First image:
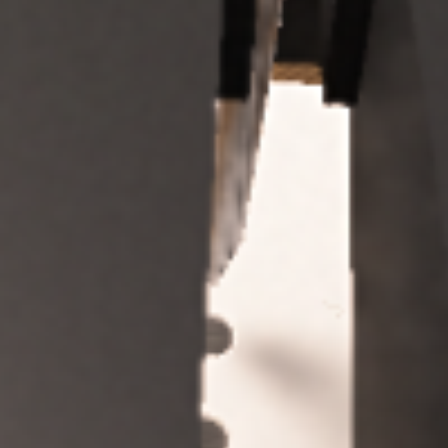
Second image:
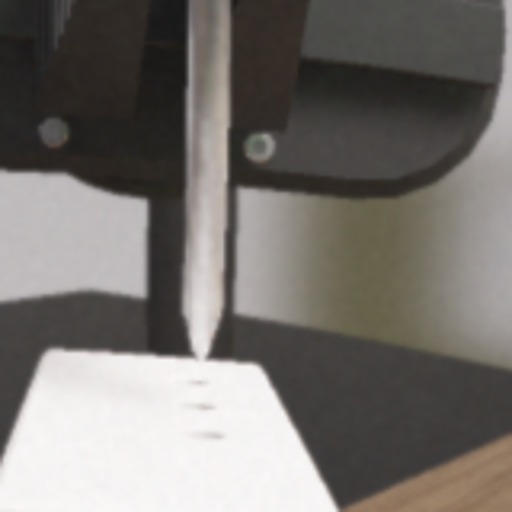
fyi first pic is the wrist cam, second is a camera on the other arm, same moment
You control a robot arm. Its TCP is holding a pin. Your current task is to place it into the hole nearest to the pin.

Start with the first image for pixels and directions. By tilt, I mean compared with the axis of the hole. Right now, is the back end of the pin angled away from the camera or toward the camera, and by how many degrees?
Away from the camera, 12 degrees

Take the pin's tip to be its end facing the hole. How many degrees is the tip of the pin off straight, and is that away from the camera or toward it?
12°, toward the camera

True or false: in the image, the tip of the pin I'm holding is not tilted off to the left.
False

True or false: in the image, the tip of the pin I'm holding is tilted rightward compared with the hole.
False

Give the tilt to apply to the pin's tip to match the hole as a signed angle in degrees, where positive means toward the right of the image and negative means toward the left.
+4°

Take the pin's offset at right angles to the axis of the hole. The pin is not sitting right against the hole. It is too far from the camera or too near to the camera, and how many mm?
Too far from the camera, by 2 mm.

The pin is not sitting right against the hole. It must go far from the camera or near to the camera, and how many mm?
Near to the camera, by 2 mm.

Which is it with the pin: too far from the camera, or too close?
Too far from the camera, 2 mm.
